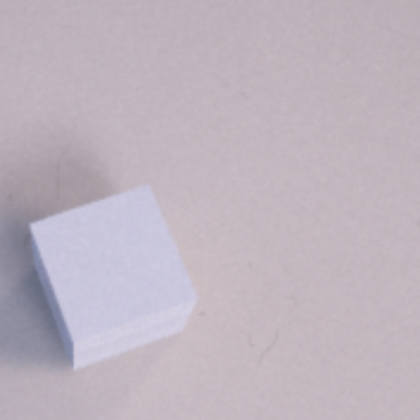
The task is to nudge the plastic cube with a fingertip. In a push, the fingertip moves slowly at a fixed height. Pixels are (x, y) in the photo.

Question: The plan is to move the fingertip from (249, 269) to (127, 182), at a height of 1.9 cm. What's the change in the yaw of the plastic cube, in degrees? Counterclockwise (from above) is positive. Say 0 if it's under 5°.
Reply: 26
